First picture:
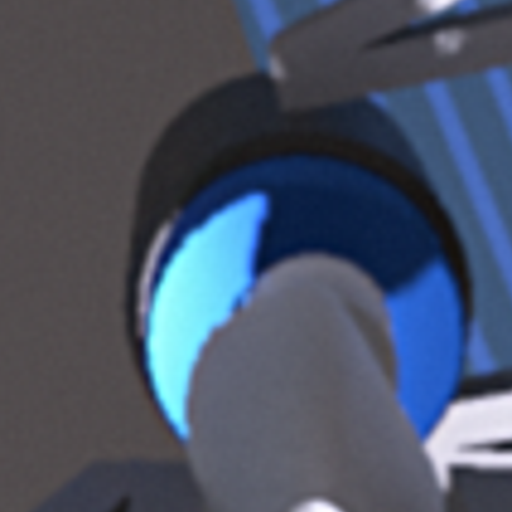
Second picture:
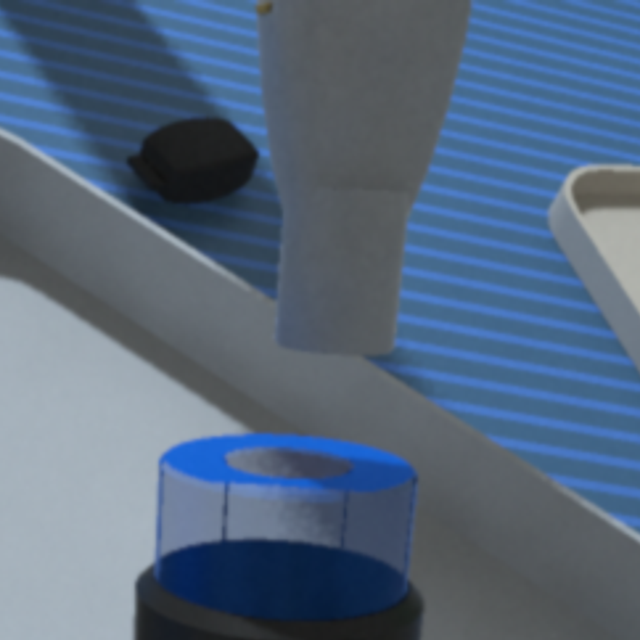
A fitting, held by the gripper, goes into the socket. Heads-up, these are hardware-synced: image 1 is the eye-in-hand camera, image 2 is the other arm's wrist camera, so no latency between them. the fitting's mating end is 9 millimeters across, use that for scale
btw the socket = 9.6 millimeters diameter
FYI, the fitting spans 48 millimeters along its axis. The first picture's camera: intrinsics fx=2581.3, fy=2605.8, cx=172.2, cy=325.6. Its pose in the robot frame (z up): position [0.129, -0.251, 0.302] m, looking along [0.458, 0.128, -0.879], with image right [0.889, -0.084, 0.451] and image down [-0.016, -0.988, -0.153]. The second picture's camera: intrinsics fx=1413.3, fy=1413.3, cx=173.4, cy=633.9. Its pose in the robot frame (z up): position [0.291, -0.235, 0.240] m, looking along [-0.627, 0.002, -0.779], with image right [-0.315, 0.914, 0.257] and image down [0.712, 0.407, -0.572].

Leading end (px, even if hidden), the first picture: (314, 330)
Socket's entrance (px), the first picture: (305, 342)
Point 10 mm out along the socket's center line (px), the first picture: (313, 381)
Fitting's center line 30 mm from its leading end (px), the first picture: (320, 472)
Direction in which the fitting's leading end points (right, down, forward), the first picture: [0.04, -0.22, 0.97]
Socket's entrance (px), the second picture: (288, 462)
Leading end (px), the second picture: (333, 347)
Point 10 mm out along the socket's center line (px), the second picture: (297, 331)
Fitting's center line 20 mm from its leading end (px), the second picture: (358, 59)
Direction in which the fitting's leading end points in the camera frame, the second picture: [-0.05, 0.95, 0.32]
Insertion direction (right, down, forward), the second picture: [-0.04, 0.93, 0.35]
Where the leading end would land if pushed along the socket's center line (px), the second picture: (324, 465)
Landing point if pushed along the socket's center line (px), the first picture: (307, 297)

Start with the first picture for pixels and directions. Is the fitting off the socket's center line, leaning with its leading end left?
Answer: No

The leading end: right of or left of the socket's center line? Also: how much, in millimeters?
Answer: 0 mm

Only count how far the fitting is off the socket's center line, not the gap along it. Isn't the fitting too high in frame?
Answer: Yes

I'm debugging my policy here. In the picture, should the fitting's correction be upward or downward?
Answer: Downward
